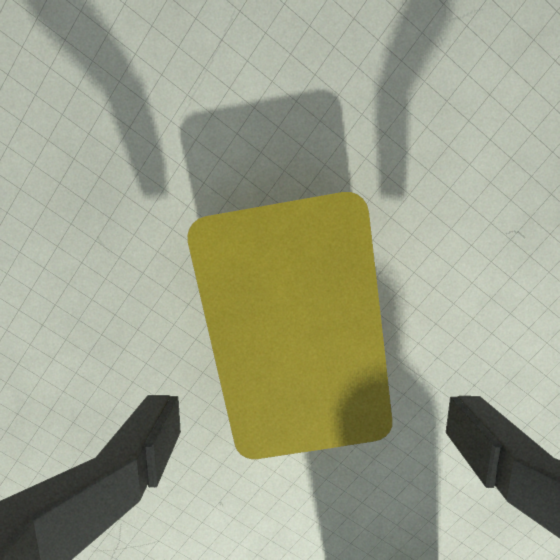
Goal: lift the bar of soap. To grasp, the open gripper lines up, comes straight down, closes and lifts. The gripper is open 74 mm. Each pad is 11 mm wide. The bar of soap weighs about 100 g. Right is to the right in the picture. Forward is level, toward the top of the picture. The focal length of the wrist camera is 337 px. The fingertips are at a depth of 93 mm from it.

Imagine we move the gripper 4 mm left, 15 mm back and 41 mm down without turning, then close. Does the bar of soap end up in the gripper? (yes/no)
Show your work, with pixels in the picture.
Open fingertips: [201, 386] and [384, 386]
Their height above the table: 8 mm
Way in: clear.
The fingers overlap it by 18 mm from their tips.
Width at the pads: 58 mm
Once gripped, the pads press on it head-on.
Weight: about 100 g
Center of mass: [294, 324], 29 mm horizontally from the middle of where it's gripped
The pads can hold that.
Answer: yes
